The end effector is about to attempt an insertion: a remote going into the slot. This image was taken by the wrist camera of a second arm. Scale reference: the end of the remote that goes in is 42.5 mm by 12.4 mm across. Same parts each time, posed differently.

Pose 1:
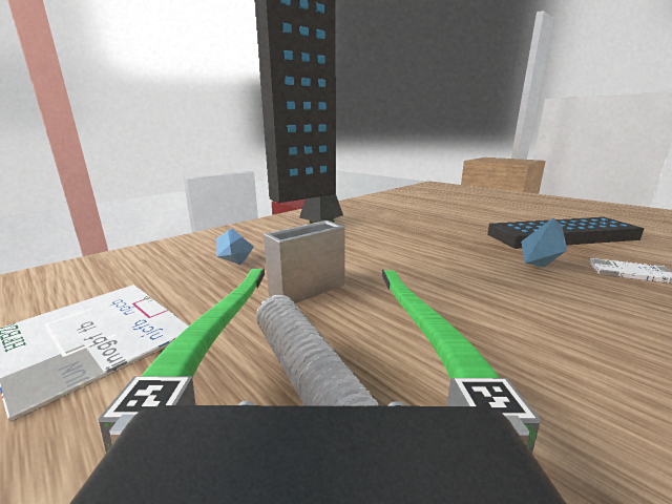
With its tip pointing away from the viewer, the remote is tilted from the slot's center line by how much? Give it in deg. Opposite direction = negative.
0
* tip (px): [303, 197]
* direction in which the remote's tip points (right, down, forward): [0.01, 0.94, 0.35]

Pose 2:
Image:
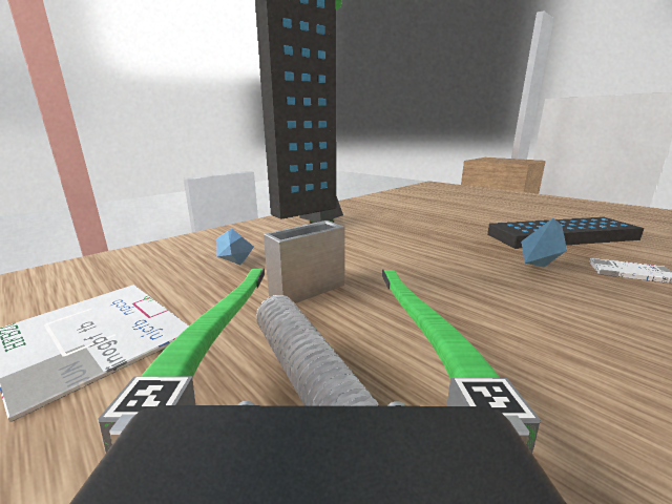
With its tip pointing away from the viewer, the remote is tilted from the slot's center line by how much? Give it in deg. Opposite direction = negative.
0
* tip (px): [304, 212]
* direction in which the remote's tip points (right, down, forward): [0.01, 0.94, 0.35]

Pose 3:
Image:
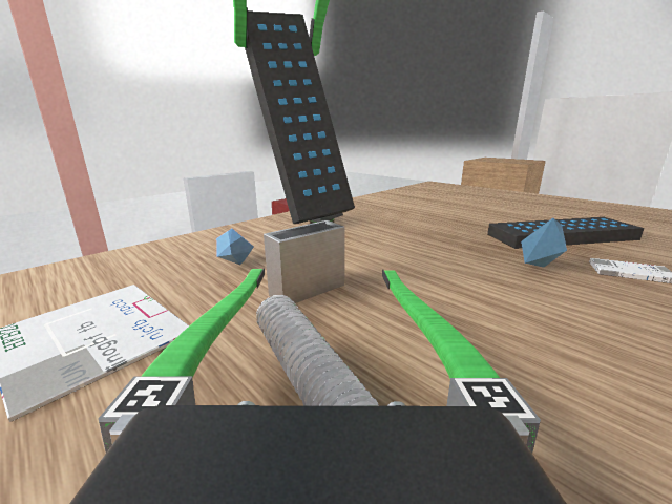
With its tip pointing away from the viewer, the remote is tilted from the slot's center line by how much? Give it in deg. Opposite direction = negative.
-19
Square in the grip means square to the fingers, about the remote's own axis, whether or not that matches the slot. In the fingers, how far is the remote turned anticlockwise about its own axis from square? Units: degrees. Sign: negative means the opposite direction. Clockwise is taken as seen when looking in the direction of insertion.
-1
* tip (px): [324, 216]
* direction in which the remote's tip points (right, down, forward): [0.26, 0.96, 0.03]
